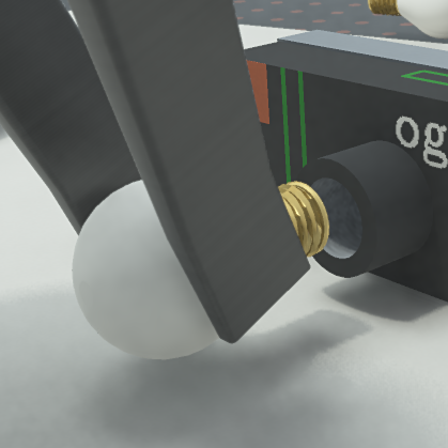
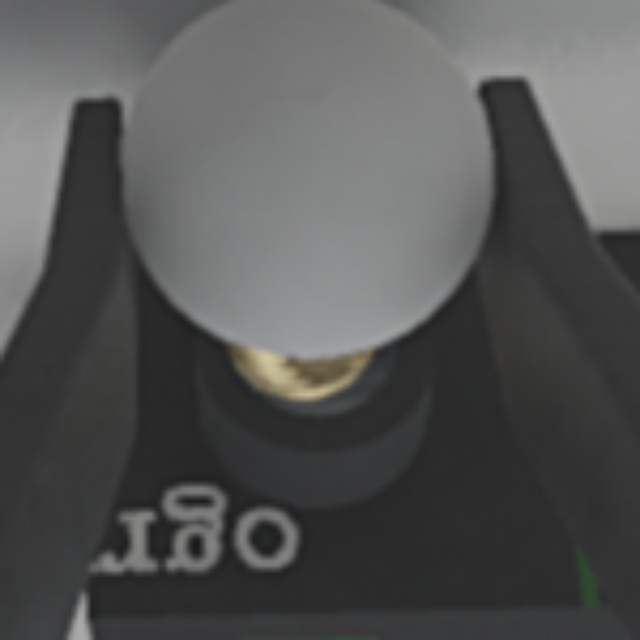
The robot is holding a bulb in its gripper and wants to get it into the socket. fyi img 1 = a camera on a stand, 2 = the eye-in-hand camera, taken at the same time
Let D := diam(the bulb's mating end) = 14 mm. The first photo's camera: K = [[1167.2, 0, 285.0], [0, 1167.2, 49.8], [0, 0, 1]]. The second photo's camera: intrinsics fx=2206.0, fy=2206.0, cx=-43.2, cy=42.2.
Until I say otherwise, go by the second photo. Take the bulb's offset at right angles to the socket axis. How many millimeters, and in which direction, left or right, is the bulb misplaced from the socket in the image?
1 mm, left
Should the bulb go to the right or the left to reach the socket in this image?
The right
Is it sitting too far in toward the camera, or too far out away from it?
Too far in toward the camera
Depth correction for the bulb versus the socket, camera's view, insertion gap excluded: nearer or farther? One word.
farther
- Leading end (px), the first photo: (305, 217)
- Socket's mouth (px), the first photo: (333, 218)
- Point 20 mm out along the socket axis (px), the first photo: (251, 247)
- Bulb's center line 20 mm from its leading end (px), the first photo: (218, 247)
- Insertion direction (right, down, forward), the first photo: [0.76, -0.17, 0.63]
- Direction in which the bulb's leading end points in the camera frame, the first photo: [0.76, -0.17, 0.63]
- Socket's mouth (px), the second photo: (314, 338)
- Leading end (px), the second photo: (299, 331)
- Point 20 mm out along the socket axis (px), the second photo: (318, 246)
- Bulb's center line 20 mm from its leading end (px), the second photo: (302, 235)
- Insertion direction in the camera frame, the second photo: [0.12, 0.52, 0.85]
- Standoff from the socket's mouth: 8 mm
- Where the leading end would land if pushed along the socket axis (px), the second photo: (298, 367)
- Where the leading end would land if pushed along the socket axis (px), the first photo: (339, 205)
